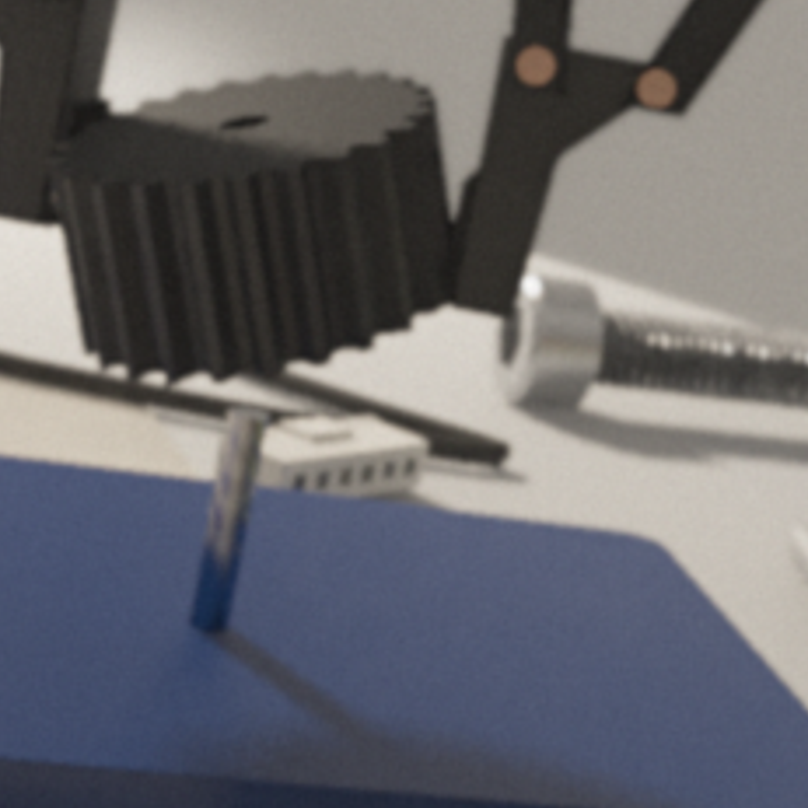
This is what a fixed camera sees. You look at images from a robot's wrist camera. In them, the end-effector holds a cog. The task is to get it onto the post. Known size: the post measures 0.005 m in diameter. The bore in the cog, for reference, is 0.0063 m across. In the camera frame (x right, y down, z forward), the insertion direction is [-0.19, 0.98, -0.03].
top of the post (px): (249, 413)
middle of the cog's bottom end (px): (272, 301)
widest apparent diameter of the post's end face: 40 px
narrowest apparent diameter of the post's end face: 10 px
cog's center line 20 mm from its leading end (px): (249, 151)
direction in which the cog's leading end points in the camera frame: [0.12, 0.97, 0.20]
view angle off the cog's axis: 69.2°
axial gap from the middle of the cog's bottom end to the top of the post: 13.7 mm
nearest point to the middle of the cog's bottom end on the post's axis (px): (270, 305)
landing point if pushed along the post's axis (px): (252, 407)

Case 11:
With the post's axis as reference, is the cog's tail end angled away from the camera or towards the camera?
towards

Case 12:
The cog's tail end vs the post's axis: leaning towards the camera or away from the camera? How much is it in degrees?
towards, 11.8°

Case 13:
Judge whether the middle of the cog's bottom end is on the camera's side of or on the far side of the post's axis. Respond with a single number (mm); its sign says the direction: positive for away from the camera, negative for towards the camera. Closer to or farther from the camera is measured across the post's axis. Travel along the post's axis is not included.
3.2

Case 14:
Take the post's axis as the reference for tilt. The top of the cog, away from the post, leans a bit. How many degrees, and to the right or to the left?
18.7° to the left

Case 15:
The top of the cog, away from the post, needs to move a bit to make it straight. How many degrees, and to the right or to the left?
18.7° to the right
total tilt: 22.0°
